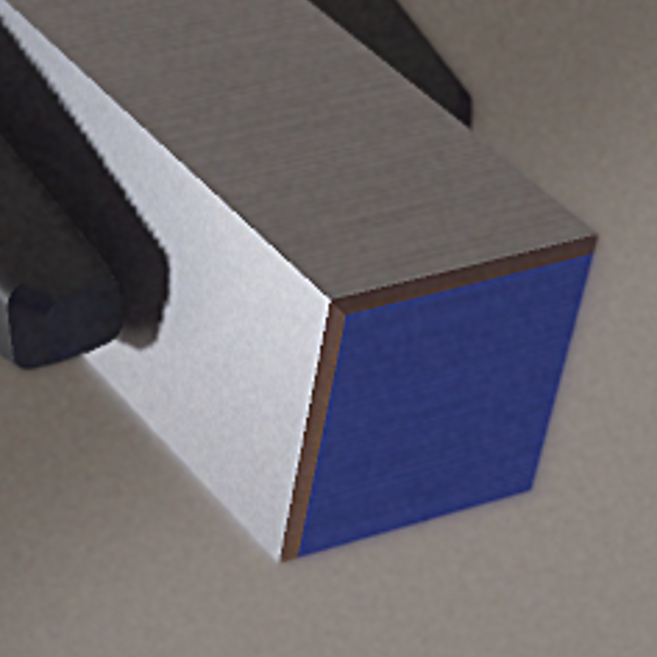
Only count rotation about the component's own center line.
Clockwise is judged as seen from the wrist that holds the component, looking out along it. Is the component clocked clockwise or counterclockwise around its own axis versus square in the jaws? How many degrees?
13 degrees counterclockwise
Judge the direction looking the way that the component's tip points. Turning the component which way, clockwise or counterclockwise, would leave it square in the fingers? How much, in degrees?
13 degrees clockwise
